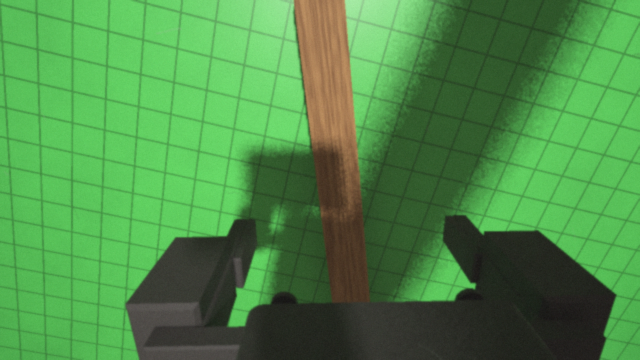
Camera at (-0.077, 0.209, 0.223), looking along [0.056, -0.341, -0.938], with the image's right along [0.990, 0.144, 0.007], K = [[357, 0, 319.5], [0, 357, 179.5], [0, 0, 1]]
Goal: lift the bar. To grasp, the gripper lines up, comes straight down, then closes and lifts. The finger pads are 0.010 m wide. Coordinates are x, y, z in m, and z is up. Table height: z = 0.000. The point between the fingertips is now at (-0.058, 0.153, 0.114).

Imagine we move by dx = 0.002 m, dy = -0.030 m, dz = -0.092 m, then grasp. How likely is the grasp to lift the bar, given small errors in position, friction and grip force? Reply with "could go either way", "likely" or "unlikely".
could go either way
